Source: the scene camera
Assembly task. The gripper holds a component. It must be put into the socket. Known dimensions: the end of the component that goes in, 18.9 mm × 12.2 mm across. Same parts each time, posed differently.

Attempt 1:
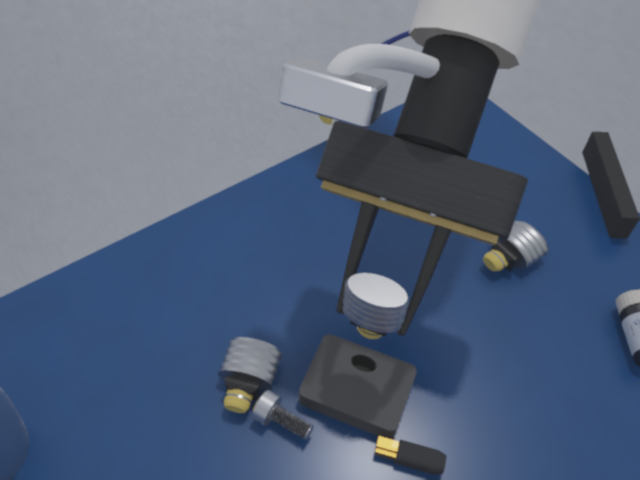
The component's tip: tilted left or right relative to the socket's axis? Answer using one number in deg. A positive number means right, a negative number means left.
0
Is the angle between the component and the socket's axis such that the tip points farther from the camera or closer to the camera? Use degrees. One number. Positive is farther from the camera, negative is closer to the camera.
0
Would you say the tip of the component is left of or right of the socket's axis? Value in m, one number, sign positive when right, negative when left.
0.0000
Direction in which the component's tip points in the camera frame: [-0.04, 0.62, 0.78]
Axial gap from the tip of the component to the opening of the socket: 0.0458 m

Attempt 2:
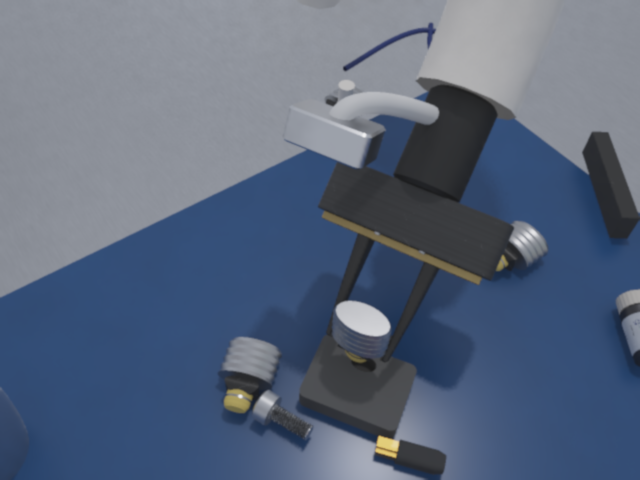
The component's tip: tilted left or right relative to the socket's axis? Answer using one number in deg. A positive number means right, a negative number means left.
0
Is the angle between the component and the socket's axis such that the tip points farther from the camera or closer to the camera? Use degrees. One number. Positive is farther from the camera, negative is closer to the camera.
0
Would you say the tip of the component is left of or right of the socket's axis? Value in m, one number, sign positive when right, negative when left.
-0.0062
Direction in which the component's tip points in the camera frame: [-0.04, 0.62, 0.78]
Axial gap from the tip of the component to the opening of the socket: 0.0084 m

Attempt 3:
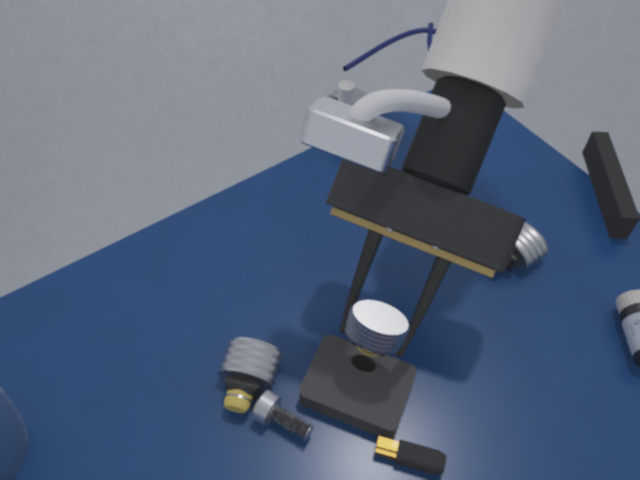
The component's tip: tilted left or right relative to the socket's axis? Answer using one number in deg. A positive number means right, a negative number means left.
-5
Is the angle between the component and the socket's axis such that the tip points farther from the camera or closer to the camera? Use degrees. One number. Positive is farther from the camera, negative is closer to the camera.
3
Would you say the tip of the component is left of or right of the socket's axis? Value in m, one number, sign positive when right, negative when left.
0.0012
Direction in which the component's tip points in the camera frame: [-0.10, 0.55, 0.83]
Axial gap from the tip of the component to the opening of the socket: 0.0114 m

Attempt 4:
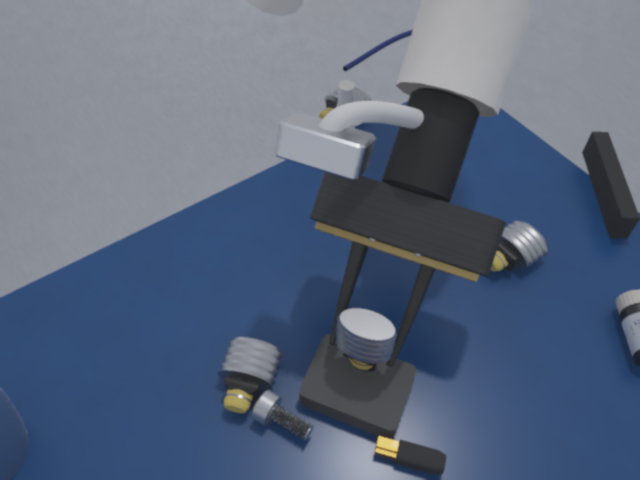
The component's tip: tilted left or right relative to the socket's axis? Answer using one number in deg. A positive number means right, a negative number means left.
1
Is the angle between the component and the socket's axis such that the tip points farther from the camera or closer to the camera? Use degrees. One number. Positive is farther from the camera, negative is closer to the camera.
-2
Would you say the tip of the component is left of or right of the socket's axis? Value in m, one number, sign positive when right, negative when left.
-0.0017
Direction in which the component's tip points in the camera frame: [-0.03, 0.65, 0.76]
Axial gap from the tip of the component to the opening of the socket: 0.0030 m

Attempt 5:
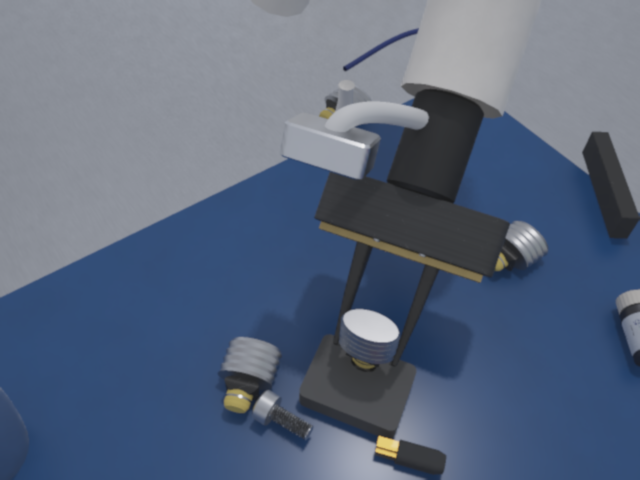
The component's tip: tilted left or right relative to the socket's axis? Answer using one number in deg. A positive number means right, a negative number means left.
0
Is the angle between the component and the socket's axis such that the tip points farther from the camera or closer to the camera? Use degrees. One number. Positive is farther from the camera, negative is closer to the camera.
0
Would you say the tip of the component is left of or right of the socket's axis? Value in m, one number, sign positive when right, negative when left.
0.0000
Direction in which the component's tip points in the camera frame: [-0.04, 0.62, 0.78]
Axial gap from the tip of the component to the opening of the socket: 0.0022 m

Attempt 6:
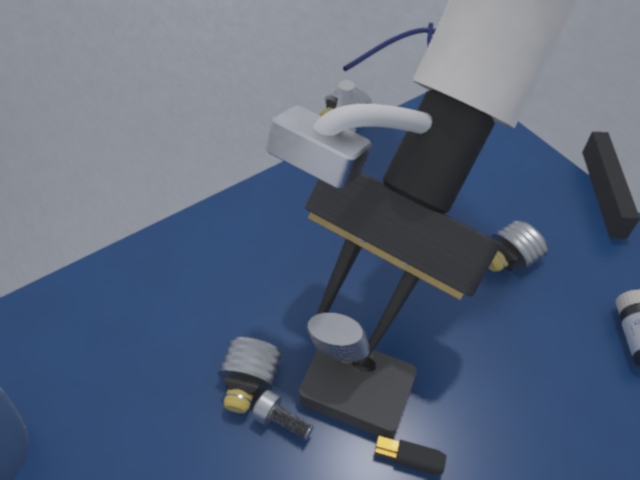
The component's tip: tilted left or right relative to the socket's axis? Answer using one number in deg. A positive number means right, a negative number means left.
11
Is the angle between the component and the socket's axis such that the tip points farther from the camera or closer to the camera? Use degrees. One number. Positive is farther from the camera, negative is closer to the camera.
9
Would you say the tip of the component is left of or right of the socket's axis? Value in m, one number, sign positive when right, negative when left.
-0.0137
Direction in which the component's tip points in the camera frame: [0.18, 0.51, 0.84]
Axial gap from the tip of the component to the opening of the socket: 0.0032 m

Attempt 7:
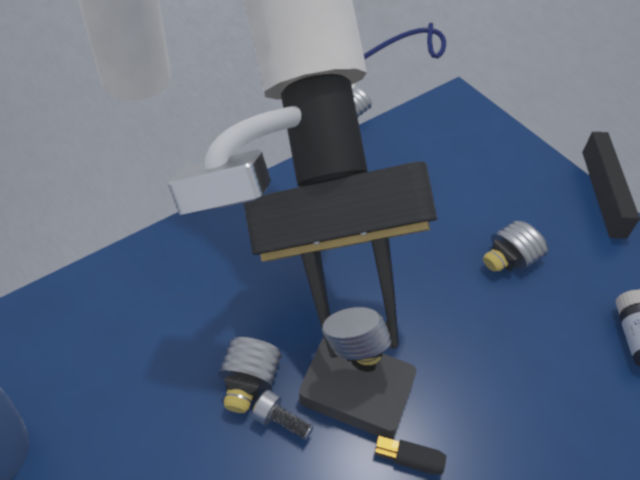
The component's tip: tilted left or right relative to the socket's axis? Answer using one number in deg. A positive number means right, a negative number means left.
19
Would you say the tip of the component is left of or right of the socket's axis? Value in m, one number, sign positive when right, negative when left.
0.0039
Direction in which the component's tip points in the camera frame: [0.30, 0.60, 0.74]
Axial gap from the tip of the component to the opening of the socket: 0.0164 m

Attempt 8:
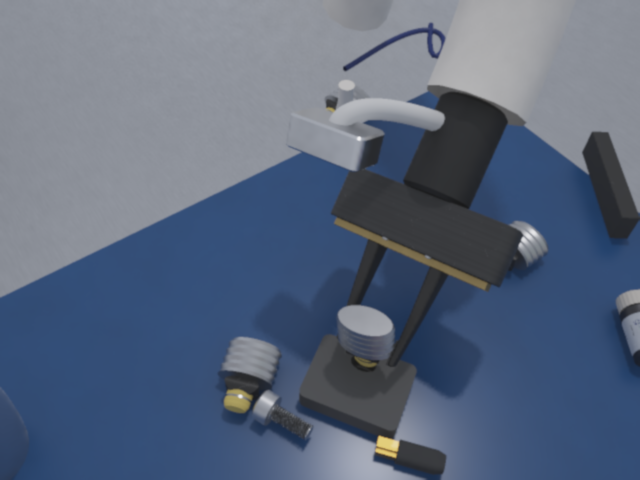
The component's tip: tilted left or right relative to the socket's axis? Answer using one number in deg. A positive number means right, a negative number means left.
7
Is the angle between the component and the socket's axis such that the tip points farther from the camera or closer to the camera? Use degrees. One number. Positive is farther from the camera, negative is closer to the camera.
-2
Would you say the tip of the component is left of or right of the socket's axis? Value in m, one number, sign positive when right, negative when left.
0.0018
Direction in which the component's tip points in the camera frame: [0.07, 0.66, 0.75]
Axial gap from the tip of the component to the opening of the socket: 0.0033 m
